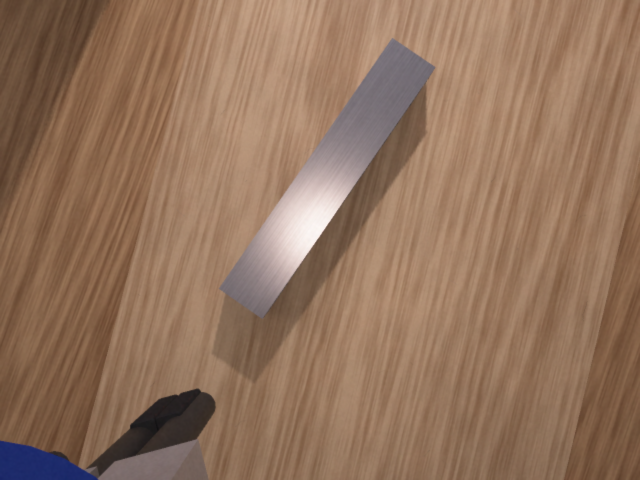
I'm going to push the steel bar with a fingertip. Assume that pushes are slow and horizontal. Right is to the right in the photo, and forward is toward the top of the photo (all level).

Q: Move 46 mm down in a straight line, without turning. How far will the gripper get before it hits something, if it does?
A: All the way
